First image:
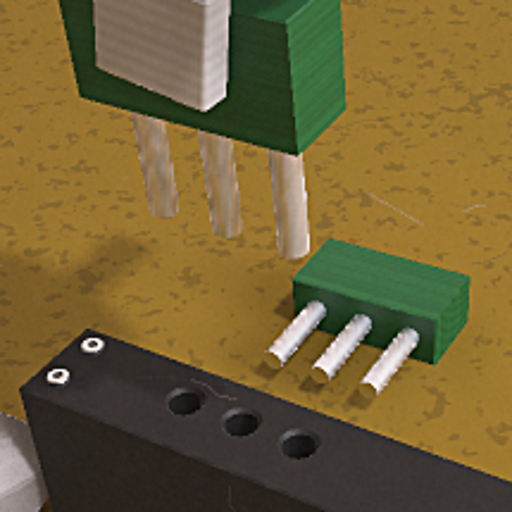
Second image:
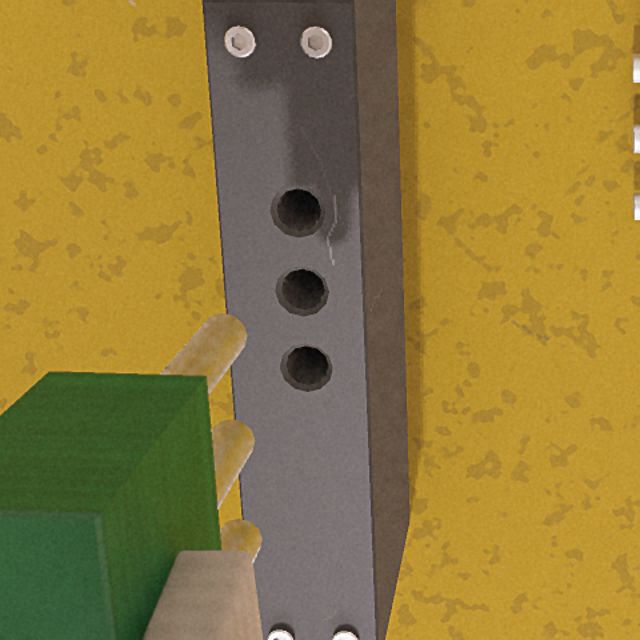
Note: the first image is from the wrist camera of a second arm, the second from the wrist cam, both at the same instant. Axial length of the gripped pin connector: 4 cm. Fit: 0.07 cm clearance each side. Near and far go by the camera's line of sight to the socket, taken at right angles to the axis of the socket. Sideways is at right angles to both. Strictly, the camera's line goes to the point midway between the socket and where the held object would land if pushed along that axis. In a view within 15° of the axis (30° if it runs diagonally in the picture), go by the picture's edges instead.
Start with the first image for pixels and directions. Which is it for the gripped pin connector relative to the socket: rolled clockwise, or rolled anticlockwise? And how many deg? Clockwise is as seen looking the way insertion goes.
Anticlockwise, 0.2°
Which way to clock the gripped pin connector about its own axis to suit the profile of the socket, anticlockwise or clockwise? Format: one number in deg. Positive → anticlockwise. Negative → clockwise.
-0.2
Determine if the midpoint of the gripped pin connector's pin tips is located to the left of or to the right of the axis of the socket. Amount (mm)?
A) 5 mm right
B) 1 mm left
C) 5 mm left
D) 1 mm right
D
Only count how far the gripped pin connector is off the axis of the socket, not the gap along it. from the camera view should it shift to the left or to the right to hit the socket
to the left
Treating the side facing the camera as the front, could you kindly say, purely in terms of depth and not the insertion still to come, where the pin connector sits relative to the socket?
Behind it
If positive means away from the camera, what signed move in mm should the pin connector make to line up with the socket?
-1 mm
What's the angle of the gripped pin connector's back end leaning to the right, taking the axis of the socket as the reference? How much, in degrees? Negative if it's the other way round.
-1.4
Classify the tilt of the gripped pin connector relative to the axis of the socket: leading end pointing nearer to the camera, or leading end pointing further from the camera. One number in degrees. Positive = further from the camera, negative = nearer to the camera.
1.7
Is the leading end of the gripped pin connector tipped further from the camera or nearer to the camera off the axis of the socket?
Further
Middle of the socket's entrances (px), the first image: (241, 421)
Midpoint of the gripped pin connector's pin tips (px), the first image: (228, 228)
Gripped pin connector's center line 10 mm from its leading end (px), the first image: (220, 172)
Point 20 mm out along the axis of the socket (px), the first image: (230, 331)
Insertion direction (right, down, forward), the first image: [0.04, 0.69, 0.72]
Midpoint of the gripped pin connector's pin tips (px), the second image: (232, 439)
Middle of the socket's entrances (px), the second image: (302, 291)
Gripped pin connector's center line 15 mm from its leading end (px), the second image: (177, 526)
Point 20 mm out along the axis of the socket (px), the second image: (264, 353)
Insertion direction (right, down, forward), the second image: [0.02, -0.26, 0.97]
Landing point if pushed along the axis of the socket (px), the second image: (313, 295)
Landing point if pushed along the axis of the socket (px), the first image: (248, 417)
